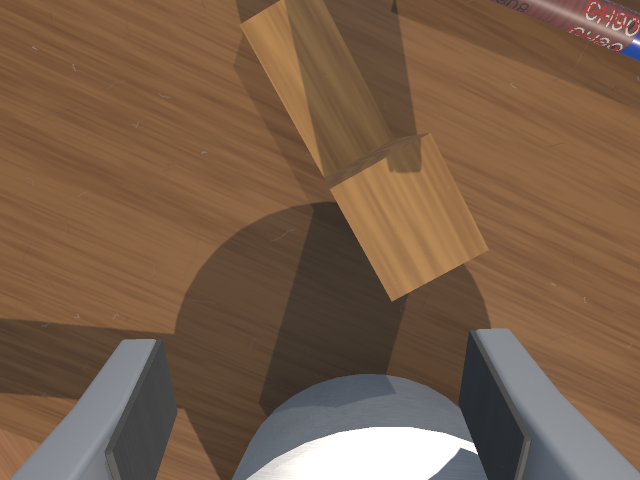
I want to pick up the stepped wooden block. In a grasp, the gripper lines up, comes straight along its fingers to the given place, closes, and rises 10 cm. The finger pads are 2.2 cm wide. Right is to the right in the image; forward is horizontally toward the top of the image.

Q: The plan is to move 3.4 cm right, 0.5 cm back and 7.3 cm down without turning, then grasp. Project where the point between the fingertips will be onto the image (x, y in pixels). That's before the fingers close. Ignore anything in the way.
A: [401, 297]

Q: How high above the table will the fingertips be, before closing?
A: 4.4 cm

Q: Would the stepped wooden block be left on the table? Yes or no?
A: Yes
